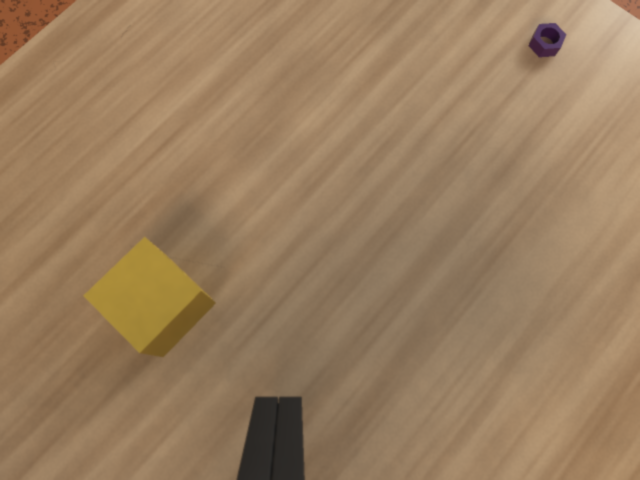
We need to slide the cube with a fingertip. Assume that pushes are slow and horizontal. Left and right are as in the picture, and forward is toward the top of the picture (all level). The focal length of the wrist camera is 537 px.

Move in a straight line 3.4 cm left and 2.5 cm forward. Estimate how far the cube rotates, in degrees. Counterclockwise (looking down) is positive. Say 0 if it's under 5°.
-23
